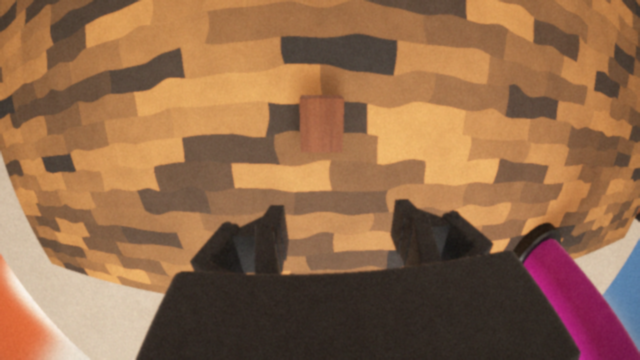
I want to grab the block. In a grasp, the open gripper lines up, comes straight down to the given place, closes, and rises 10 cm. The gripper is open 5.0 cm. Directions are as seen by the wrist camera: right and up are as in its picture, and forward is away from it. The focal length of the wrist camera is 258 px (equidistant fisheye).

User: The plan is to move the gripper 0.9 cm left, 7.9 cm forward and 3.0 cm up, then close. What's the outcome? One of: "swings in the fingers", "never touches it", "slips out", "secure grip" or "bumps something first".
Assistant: never touches it

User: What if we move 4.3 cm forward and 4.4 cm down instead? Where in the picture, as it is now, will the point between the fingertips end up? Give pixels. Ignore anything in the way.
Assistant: (334, 275)

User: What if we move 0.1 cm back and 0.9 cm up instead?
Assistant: (340, 201)

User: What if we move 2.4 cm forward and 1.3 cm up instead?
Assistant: (337, 190)

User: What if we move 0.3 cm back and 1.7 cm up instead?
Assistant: (340, 185)
